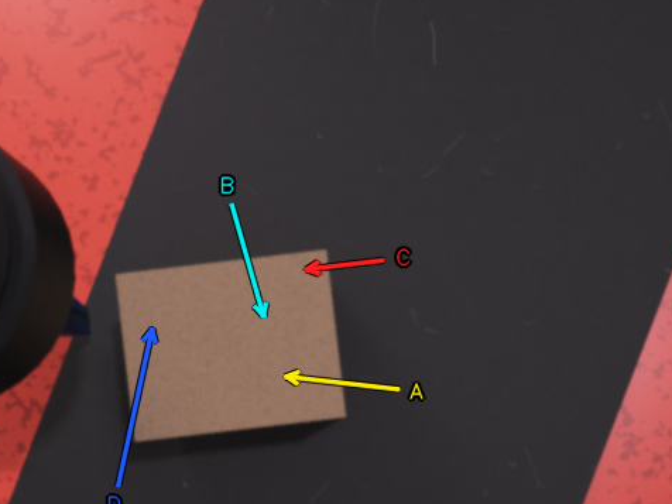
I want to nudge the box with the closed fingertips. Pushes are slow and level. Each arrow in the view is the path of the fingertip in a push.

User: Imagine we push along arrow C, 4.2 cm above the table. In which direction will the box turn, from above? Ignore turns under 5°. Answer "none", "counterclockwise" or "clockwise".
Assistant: counterclockwise
